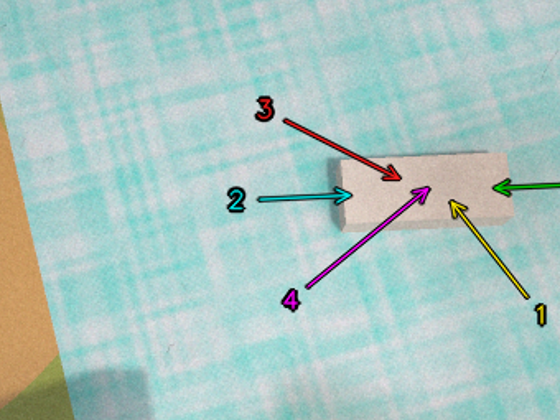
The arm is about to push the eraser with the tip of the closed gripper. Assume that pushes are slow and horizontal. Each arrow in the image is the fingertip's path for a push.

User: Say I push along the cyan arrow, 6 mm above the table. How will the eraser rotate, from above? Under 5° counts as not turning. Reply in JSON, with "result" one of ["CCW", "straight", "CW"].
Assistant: {"result": "straight"}
